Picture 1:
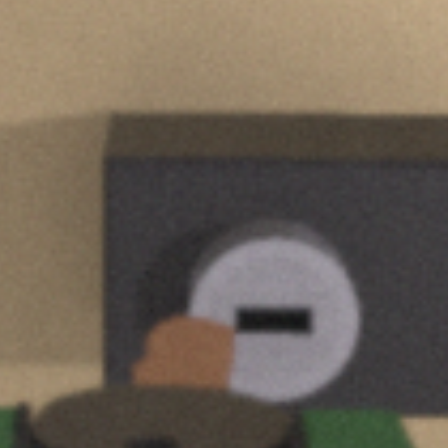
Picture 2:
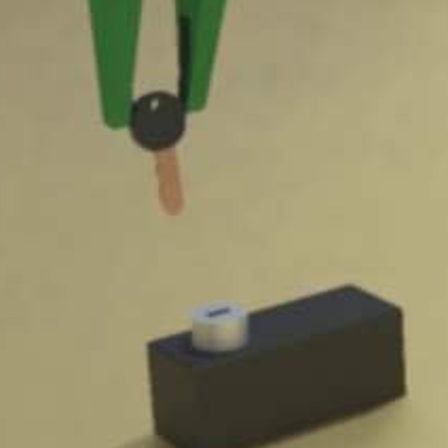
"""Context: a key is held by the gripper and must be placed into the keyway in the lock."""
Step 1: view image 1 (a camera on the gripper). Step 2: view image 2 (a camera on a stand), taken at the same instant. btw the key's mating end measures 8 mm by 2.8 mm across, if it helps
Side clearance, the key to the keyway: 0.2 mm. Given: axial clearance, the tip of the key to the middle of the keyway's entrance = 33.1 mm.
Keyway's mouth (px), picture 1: (274,320)
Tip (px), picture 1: (191,332)
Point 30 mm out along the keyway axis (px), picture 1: (292,408)
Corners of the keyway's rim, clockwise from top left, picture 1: (235,306), (313,306), (313,335), (234,334)
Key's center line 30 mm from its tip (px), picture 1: (161,442)
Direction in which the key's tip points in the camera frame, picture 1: [0.09, -0.19, 0.98]
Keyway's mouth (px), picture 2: (218,312)
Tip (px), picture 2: (172,214)
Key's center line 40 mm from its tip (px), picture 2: (152,93)
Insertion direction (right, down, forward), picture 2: [0.05, 0.95, 0.30]
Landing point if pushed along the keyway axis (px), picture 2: (180,312)
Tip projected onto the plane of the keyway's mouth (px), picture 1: (187,246)
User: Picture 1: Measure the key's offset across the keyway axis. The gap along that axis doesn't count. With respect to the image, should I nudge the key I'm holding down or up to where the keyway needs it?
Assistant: down
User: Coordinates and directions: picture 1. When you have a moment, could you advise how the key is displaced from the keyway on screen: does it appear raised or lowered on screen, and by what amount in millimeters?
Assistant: Raised, 8.1 mm
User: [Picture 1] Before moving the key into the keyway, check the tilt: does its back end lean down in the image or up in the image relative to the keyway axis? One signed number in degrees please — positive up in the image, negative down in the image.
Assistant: 0
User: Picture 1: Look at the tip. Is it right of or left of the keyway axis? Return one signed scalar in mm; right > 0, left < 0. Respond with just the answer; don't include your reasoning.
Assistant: -9.2
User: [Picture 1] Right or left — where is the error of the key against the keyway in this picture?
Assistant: Left
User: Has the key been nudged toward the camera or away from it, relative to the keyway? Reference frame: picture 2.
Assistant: Away from it
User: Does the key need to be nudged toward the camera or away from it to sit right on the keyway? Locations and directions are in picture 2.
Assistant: Toward it
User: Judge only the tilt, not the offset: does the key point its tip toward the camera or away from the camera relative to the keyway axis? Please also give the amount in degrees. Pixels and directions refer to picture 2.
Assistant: Away, 2 degrees
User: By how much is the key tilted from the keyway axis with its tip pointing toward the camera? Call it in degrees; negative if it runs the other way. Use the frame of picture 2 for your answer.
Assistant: -2
